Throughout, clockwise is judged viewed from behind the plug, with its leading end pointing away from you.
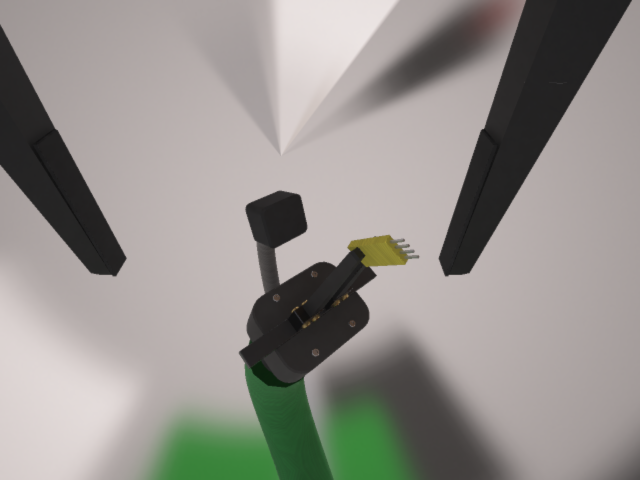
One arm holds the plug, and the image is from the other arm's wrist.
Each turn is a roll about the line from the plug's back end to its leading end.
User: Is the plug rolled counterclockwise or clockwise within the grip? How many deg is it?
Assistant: clockwise, 24°

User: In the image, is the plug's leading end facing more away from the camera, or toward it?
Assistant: toward
